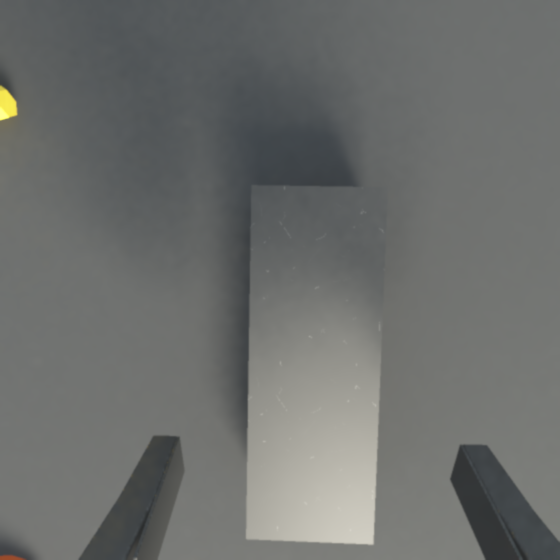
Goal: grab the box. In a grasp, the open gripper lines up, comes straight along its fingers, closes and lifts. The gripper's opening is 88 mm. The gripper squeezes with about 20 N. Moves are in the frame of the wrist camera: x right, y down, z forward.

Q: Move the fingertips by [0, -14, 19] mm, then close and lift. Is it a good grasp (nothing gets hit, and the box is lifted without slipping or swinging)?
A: No.

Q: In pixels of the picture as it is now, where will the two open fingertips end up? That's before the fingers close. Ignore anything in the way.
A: [196, 391] and [429, 397]

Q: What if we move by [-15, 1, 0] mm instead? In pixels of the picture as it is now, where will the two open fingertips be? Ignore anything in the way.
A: [135, 457] and [406, 465]

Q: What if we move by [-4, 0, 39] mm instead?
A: [197, 410] and [401, 416]

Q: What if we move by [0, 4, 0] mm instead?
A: [182, 466] and [454, 475]

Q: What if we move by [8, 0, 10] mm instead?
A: [211, 440] and [462, 447]

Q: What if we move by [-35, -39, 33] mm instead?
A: [121, 321] and [331, 325]
